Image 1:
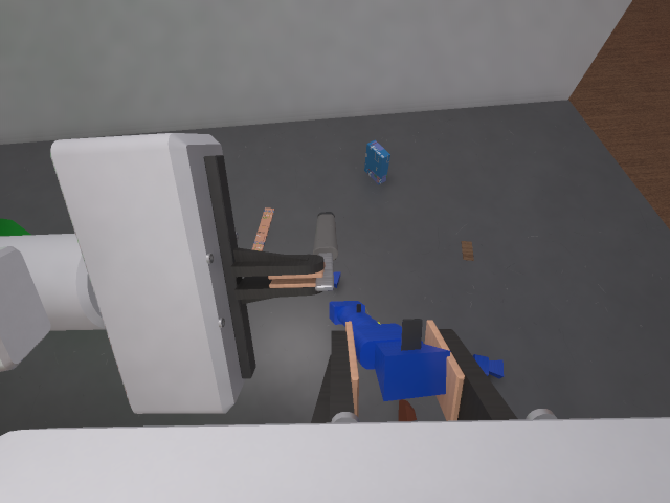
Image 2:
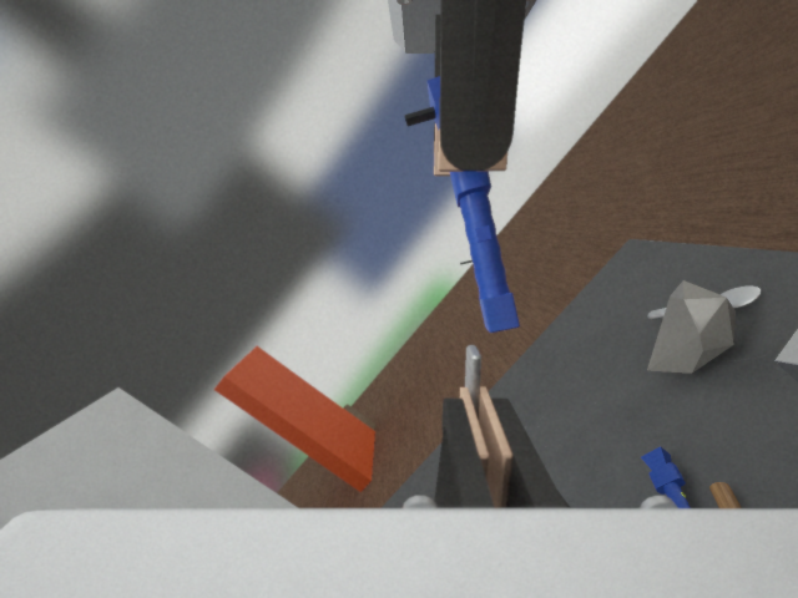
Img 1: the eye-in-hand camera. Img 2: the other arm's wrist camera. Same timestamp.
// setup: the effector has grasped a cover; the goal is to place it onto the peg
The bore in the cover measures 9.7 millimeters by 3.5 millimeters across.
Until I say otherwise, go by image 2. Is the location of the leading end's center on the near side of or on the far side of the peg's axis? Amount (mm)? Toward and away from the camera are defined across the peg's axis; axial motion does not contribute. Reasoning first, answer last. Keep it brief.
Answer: Image 2: leading end at [501, 327], peg at [473, 350]
Image 1: leading end at [343, 309], peg at [324, 289]
Let g be the gap along the axis, d the offset away from image 2's camera, and s the offset to the right in image 2
s ≈ 7.2 mm
In image 2 it looks 7.0 mm out along the axis: 0.93 g + 0.37 d - 0.01 s = 7.0
In image 1 it looks 9.2 mm across the axis (right is positive): 0.99 d - 0.15 s = 9.2
Solving: g = 3.5 mm, d = 10.4 mm
=> Far side, 10.4 mm

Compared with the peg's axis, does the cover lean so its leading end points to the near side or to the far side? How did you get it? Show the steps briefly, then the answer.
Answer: If it were straight, the cover would be seen about 72° from end-on
It's seen about 83° from end-on
Its back end leans 83 - 72 = 11° to the far side, so its leading end points to the near side
=> Near side

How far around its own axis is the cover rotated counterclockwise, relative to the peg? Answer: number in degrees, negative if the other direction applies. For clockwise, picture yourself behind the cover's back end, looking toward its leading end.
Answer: -6

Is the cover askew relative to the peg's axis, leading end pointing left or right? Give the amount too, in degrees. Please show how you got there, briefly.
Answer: Leading end at [501, 327]
30 mm back along its center line: [479, 225]
If it were straight, that would be at [508, 221]
The difference has a component of 28.7 px left
At about 3.72 px/mm, that's 28.7 / 3.72 = 7.7 mm
Its back end leans asin(7.7 / 30) = 15° that way, so its leading end points right
=> Right, 15°
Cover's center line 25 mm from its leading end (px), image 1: [361, 325]
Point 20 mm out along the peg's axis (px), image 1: [324, 309]
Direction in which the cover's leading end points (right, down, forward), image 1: [-0.25, -0.10, 0.96]
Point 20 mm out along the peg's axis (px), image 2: [477, 277]
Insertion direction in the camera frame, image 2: [0.01, 0.96, 0.27]
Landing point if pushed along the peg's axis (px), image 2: [501, 339]
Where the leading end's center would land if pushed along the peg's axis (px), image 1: [343, 305]
